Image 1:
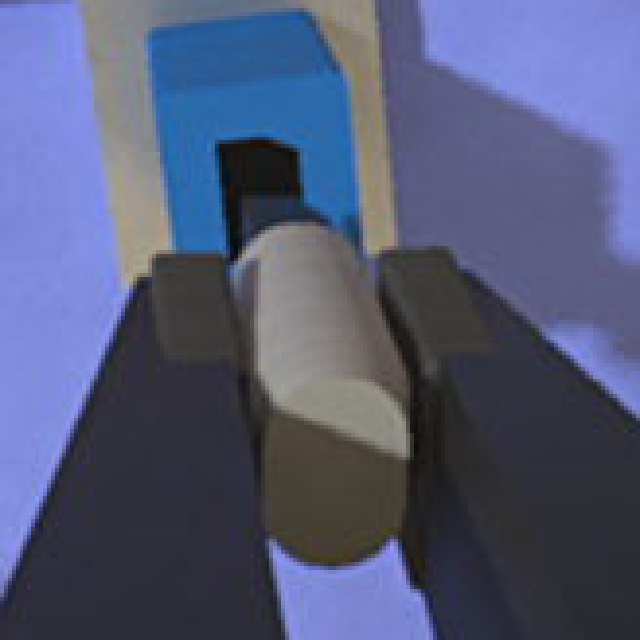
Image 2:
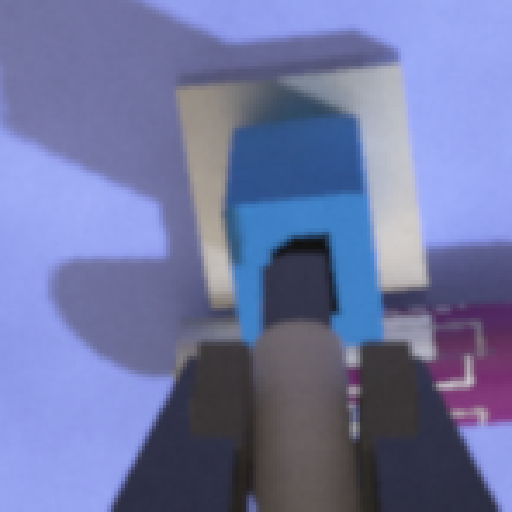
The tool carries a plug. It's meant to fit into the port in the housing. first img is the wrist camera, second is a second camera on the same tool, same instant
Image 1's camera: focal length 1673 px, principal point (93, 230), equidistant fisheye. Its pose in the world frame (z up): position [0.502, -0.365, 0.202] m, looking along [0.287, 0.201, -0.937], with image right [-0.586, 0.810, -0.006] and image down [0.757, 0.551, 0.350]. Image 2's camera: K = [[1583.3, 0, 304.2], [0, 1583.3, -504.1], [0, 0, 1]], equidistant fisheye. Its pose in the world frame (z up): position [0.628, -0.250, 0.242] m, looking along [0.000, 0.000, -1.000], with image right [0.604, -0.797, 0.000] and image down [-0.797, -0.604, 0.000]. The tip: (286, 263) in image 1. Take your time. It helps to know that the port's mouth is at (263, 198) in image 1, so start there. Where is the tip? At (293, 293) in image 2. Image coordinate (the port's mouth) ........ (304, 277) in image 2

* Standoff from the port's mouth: 11 mm
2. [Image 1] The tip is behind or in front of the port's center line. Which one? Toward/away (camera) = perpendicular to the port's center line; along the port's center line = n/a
Behind
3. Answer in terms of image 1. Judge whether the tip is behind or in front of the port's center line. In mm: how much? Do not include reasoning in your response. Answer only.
3 mm behind
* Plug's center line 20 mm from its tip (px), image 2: (298, 382)
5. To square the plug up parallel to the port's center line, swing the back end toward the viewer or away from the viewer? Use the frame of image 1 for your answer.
Away
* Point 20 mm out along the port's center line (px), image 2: (304, 346)
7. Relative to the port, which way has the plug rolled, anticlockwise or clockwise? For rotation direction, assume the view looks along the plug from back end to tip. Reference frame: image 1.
Clockwise
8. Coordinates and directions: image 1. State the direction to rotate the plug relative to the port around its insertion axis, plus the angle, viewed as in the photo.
counterclockwise, 7°
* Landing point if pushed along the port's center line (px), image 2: (293, 258)
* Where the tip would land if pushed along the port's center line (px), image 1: (276, 226)
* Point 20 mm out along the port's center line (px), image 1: (281, 269)
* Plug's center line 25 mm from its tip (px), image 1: (304, 339)
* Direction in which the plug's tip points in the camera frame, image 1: [0.05, -0.25, 0.97]
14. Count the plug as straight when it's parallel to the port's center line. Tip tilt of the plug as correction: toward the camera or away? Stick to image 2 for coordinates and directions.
As correction, the tip should be tilted 6° away from the camera.
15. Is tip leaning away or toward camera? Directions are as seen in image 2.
toward
